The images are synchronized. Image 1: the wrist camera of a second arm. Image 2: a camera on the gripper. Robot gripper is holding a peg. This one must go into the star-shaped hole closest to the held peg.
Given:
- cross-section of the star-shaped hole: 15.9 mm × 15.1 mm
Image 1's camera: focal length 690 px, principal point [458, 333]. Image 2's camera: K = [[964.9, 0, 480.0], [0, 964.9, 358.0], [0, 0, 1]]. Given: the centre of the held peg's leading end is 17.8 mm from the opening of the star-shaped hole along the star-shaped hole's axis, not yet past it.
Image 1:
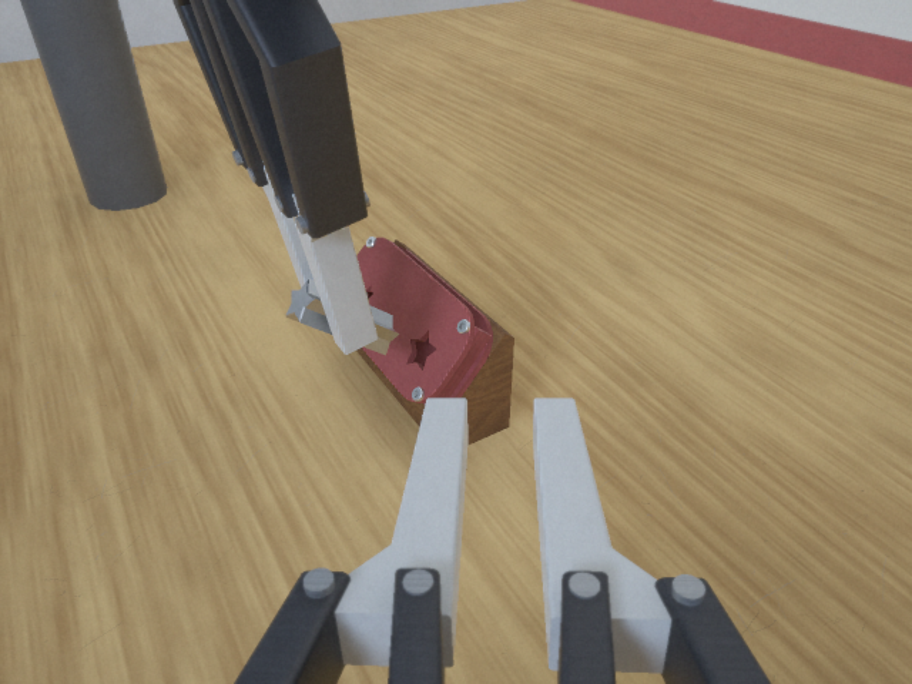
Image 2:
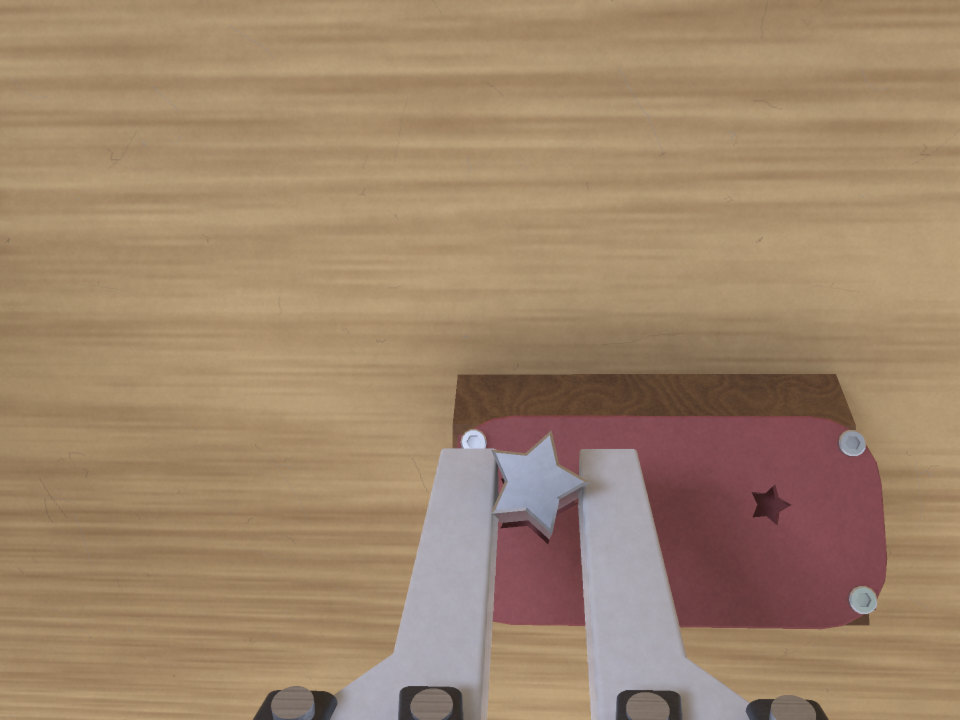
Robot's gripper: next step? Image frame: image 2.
It's lined up and straight, so push it straight in.
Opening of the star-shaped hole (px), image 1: [420, 350]
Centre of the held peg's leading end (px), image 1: [385, 336]
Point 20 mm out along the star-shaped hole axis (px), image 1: [381, 334]
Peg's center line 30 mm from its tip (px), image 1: [317, 308]
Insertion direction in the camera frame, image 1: [0.65, 0.29, 0.70]
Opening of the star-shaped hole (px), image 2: [534, 503]
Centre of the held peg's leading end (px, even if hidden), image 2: [535, 497]
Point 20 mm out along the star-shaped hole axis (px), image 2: [534, 496]
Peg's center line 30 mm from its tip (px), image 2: [535, 485]
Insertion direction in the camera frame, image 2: [0.06, 0.20, 0.98]
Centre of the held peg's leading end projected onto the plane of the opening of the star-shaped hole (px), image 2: [536, 503]
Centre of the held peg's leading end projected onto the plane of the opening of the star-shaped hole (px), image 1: [420, 350]
